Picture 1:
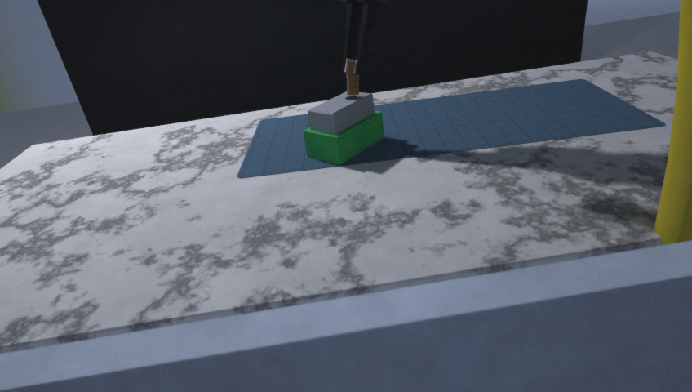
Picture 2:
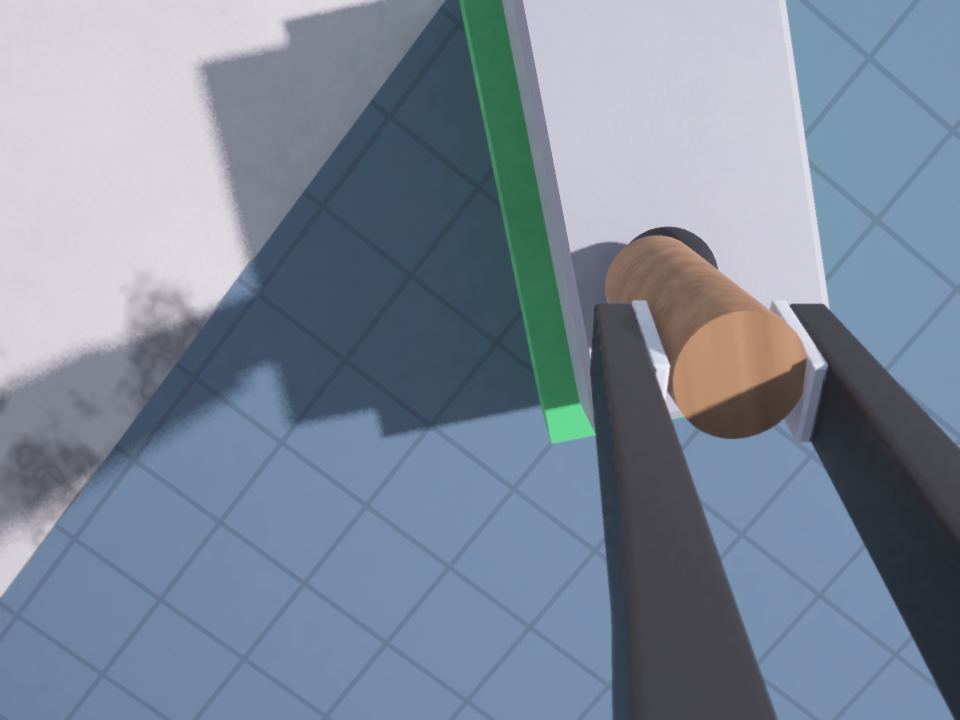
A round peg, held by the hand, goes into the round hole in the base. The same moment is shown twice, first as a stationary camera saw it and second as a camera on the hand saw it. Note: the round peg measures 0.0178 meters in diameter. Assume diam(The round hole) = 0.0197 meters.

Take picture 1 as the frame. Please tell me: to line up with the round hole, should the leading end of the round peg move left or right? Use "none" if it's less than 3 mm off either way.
none
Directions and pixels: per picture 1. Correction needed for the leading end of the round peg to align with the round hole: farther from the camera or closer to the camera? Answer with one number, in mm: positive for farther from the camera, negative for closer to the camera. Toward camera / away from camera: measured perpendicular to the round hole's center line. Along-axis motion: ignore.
2.4
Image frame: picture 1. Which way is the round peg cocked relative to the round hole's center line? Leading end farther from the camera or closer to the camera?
Closer
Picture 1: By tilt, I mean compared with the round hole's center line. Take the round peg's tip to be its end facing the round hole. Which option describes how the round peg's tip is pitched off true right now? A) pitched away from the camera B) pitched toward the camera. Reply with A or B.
B
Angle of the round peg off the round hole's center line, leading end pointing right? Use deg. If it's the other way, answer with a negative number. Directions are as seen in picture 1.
-6
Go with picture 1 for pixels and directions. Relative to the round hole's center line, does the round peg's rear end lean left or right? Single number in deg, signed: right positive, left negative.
6
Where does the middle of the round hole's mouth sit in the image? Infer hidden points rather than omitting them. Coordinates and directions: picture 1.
(351, 97)
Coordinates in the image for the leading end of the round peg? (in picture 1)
(353, 94)
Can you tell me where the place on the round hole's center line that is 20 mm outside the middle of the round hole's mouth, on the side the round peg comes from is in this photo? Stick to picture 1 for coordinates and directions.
(350, 84)
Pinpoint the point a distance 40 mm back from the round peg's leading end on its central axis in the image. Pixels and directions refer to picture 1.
(352, 65)
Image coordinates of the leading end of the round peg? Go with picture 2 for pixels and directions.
(653, 284)
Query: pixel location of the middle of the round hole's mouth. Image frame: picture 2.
(666, 279)
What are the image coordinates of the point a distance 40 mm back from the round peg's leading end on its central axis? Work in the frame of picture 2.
(722, 357)
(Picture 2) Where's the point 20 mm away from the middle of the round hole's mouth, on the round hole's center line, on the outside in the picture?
(690, 288)
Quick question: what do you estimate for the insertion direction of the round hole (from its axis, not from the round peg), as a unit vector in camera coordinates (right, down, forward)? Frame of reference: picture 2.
[0.00, -0.17, 0.99]
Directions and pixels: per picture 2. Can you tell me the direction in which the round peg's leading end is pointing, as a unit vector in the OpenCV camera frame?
[-0.06, -0.34, 0.94]
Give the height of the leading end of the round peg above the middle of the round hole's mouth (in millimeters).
5.4 mm
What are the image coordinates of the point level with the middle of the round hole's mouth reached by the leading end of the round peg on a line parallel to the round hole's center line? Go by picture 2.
(648, 281)
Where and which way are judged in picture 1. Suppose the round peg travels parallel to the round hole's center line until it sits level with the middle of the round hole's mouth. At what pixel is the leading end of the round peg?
(353, 97)
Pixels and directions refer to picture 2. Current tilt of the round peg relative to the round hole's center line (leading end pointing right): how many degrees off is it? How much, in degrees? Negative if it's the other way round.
-3
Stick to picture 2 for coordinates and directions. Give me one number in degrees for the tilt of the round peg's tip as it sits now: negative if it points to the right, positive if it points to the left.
+3°
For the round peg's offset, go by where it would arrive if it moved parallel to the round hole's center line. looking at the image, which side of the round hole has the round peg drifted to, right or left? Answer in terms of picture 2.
left
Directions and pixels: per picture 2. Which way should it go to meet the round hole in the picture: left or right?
Right
